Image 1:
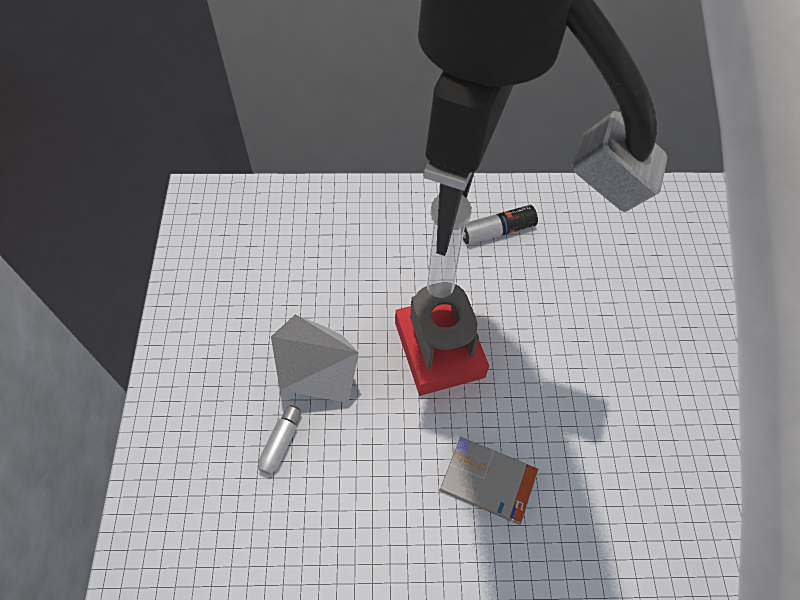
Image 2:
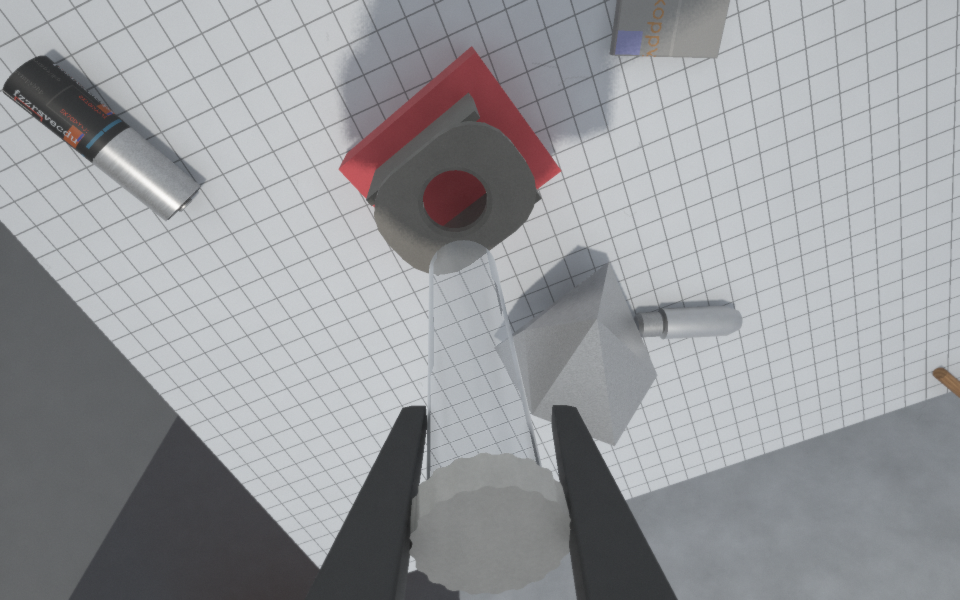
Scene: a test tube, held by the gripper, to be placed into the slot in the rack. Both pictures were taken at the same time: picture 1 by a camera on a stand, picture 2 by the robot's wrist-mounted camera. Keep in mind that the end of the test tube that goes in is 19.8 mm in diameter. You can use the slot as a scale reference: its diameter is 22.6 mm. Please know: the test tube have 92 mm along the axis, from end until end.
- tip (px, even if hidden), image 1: [440, 286]
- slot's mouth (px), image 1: [445, 313]
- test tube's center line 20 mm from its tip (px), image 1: [442, 271]
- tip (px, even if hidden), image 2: [462, 269]
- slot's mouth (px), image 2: [455, 203]
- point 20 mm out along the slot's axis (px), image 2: [457, 225]
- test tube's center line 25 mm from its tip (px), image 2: [467, 313]
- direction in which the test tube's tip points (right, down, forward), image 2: [-0.07, -0.48, 0.87]
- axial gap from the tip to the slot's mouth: 37.1 mm
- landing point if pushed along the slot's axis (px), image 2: [457, 222]
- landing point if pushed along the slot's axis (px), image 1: [436, 311]
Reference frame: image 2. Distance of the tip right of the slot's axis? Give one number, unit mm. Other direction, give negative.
0.1
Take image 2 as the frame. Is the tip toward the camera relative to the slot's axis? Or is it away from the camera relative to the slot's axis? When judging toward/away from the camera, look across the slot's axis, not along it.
away
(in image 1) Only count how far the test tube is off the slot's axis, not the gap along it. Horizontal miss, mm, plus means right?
-7.1 mm
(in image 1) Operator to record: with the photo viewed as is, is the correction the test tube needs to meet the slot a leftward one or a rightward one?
Rightward
